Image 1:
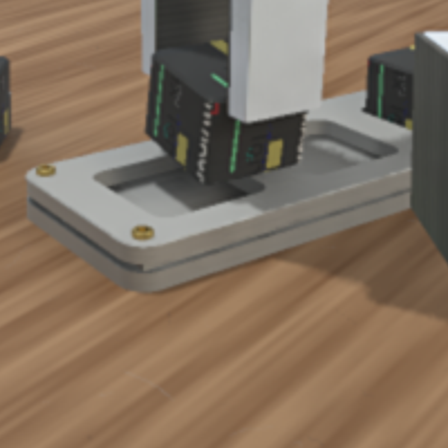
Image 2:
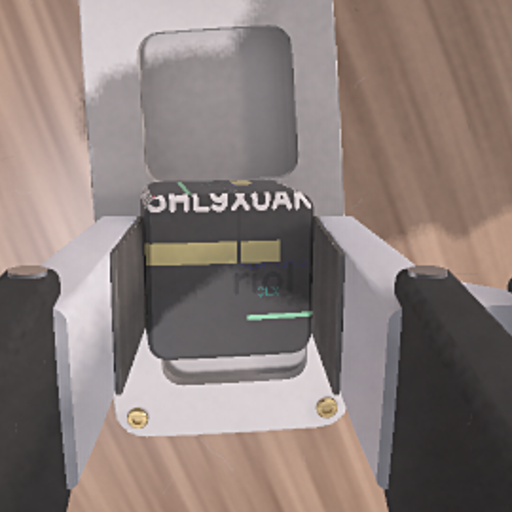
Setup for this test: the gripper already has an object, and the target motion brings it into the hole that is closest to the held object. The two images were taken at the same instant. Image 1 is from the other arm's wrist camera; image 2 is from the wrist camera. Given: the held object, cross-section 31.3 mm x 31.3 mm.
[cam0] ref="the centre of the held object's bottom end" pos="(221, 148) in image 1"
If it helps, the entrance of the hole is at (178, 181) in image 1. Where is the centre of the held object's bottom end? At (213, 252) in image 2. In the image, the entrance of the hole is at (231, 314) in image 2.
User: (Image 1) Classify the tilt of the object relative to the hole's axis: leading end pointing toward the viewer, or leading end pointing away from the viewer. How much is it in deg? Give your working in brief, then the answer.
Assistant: If it were straight, the object would be seen about 70° from end-on
It's seen about 62° from end-on
Its tail end leans 70 - 62 = 8° toward the viewer, so its leading end points away from the viewer
Answer: away, 8°
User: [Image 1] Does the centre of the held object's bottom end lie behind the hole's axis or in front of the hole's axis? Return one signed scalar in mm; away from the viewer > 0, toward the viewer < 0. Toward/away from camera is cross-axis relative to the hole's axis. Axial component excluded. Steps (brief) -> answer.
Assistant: Image 1: leading end at (221, 148), hole at (178, 181)
Image 2: leading end at (213, 252), hole at (231, 314)
Let g be the gap along the axis, d the offset away from image 1's camera, and s the offset to the right in image 1
s ≈ 10.8 mm
In image 1 it looks 8.7 mm out along the axis: 0.93 g + 0.38 d - 0.01 s = 8.7
In image 2 it looks -3.5 mm across the axis (right is positive): -0.83 d + 0.56 s = -3.5
Solving: g = 4.8 mm, d = 11.5 mm
Answer: +11.5
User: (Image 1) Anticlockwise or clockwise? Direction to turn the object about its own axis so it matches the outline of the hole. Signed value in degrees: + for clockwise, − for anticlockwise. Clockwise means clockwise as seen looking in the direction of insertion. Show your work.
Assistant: Across its leading end, its midline runs from (172, 158) to (267, 138)
Matched to the hole, that would run from (174, 160) to (265, 136)
So it's rolled about 4° clockwise
Answer: -4
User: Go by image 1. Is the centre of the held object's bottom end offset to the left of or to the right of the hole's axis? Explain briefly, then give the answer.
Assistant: Leading end at (221, 148), hole at (178, 181)
Gap along the axis ≈ 4.7 mm
Pushed straight in, it lands at (221, 165)
Its miss has a component of 42.2 px to the right
Scale that way ≈ 3.92 px/mm
Offset = 42.2 / 3.92 = 10.8 mm
Answer: right
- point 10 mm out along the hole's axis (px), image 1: (178, 143)
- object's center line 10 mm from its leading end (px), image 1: (225, 113)
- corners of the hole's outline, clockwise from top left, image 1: (86, 175), (193, 148), (273, 188), (160, 220)
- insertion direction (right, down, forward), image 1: [-0.01, 0.98, 0.21]
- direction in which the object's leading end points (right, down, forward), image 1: [-0.09, 0.93, 0.34]
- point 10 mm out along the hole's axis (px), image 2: (231, 328)
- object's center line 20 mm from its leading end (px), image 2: (228, 274)
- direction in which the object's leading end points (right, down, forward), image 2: [-0.16, -0.12, 0.98]
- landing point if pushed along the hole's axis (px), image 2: (214, 248)
